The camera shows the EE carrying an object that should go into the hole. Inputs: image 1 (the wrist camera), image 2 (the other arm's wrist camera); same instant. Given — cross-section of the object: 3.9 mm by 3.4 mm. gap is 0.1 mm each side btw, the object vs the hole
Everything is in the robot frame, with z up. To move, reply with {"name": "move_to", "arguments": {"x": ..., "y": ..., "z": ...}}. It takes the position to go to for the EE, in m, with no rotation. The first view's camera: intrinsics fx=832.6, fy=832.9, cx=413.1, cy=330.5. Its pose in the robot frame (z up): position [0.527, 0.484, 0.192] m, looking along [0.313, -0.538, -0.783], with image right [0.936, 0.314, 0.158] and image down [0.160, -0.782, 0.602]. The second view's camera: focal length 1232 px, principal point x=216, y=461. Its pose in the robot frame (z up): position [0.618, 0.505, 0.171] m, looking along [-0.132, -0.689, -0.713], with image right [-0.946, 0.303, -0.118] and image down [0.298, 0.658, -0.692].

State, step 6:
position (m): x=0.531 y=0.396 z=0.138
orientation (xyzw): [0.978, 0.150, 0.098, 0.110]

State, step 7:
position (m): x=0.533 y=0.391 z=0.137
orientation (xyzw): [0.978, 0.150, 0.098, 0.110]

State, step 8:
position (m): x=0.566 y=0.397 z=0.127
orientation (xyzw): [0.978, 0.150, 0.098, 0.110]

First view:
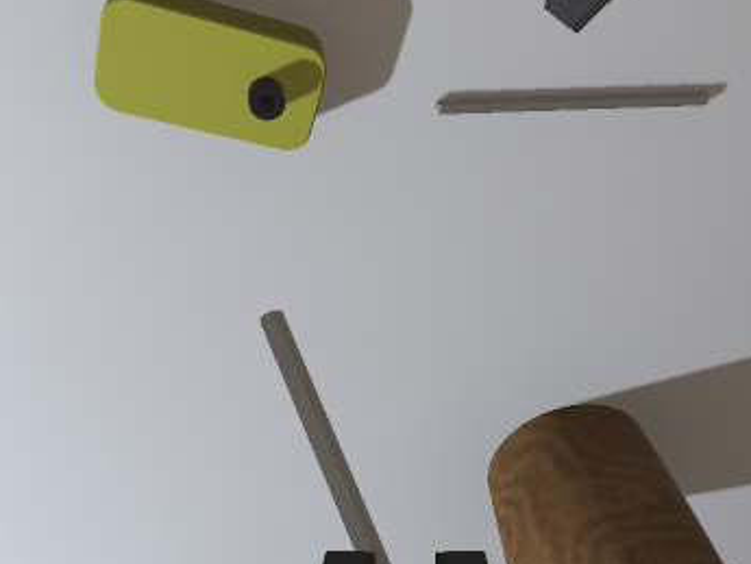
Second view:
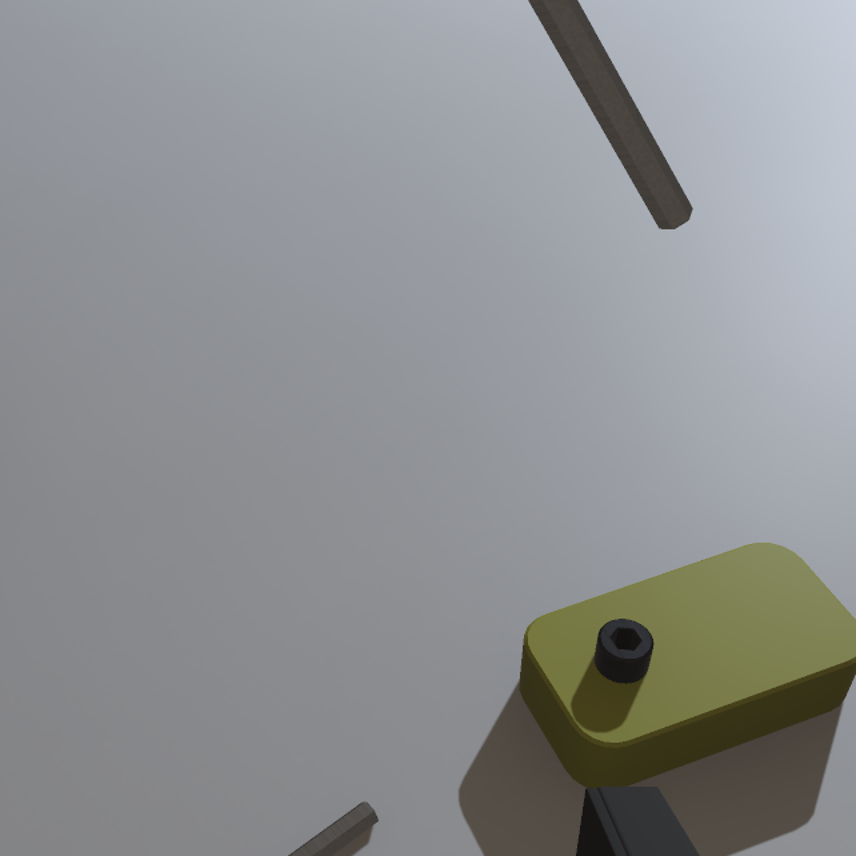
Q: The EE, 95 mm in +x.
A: {"name": "move_to", "arguments": {"x": 0.661, "y": 0.397, "z": 0.127}}

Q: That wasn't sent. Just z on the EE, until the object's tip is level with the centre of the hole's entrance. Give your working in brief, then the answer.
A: Now at x=0.566 y=0.397 z=0.127
Move by x=0.000 y=0.000 z=-0.070
x: 0.566 + 0.000 = 0.566
y: 0.397 + 0.000 = 0.397
z: 0.127 - 0.070 = 0.057
Answer: {"name": "move_to", "arguments": {"x": 0.566, "y": 0.397, "z": 0.057}}

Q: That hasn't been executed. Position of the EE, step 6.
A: x=0.531 y=0.396 z=0.138
